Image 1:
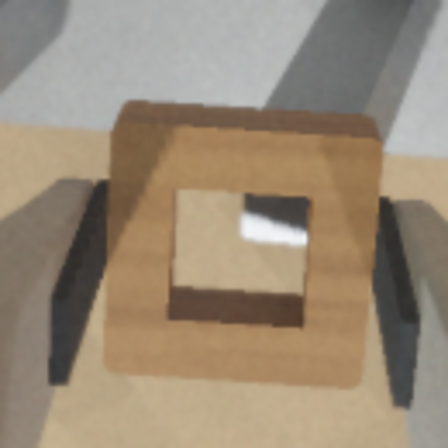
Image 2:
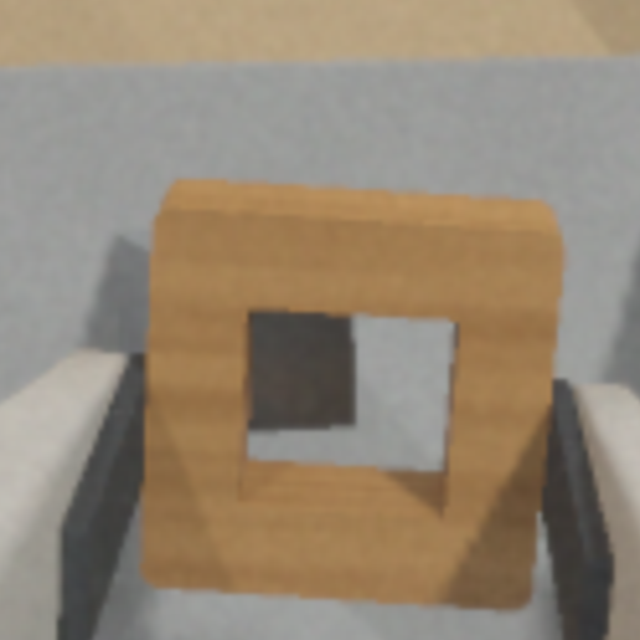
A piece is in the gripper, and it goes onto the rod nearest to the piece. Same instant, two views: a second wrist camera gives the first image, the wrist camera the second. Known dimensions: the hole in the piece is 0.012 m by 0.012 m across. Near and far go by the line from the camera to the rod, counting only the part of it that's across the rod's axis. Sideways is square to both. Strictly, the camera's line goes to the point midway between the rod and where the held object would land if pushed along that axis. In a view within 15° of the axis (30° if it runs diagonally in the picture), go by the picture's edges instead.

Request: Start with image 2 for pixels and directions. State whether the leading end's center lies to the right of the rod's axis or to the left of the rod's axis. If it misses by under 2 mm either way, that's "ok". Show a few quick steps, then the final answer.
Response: Leading end at (350, 372), rod at (277, 353)
Gap along the axis ≈ 8.2 mm
Pushed straight on, it lands at (324, 357)
Its miss has a component of 46.9 px right
Scale that way ≈ 15.29 px/mm
Offset = 46.9 / 15.29 = 3.1 mm
=> right

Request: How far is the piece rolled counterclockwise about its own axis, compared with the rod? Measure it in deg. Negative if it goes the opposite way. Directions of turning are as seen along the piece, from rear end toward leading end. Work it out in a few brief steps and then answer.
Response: Across its leading end, its midline runs from (161, 360) to (539, 385)
Matched to the rod, that would run from (161, 372) to (540, 373)
So it's rolled about 4° clockwise
=> -4

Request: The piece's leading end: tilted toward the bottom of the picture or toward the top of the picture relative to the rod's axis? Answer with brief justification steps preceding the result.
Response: Leading end at (350, 372)
10 mm back along its center line: (346, 423)
If it were straight, that would be at (386, 393)
The difference has a component of 30.2 px toward the bottom of the picture
At about 17.38 px/mm, that's 30.2 / 17.38 = 1.7 mm
Its rear end leans asin(1.7 / 10) = 10° that way, so its leading end points toward the top of the picture
=> up
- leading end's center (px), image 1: (241, 228)
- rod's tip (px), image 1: (293, 196)
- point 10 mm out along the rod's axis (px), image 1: (269, 245)
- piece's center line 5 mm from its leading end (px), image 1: (240, 246)
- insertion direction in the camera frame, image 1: [0.25, -0.47, 0.85]
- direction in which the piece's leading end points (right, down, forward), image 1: [0.03, -0.32, 0.95]
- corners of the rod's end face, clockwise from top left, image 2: (196, 277), (353, 272), (356, 427), (201, 435)
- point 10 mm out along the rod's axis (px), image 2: (306, 371)
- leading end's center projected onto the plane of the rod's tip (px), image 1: (262, 189)
